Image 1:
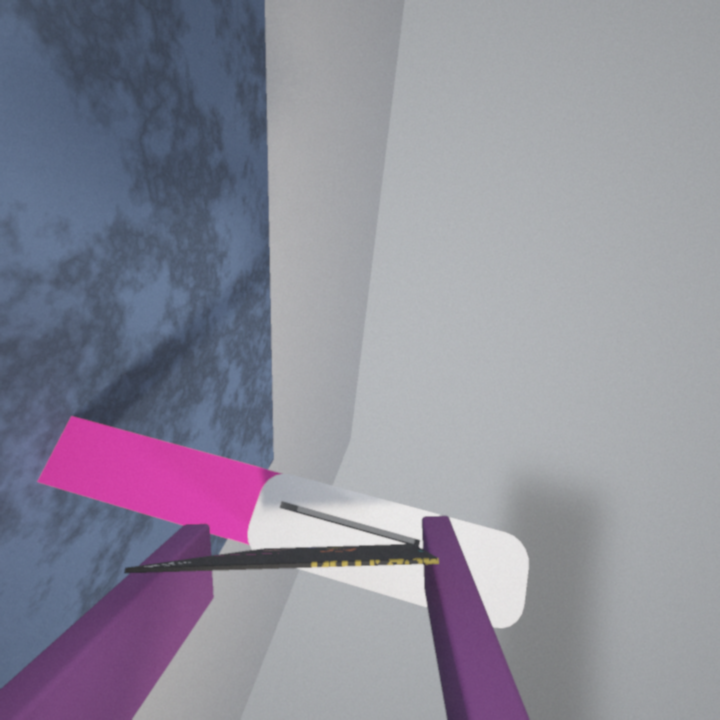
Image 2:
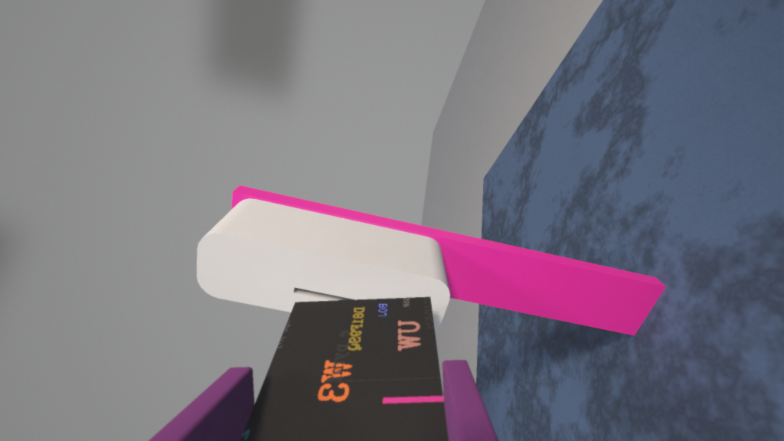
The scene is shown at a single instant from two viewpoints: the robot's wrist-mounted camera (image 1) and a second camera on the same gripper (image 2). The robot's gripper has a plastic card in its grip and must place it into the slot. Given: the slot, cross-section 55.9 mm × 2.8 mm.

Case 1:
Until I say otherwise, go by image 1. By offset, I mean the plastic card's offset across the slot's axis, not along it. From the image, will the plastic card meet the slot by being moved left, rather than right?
No
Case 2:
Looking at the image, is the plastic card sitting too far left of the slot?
Yes
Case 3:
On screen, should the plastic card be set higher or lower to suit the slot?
higher
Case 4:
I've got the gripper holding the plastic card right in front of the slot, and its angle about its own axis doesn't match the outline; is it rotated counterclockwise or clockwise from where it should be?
It's rotated 16° counterclockwise from where it should be.
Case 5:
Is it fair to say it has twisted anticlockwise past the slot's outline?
Yes
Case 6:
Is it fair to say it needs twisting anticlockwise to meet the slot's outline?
No
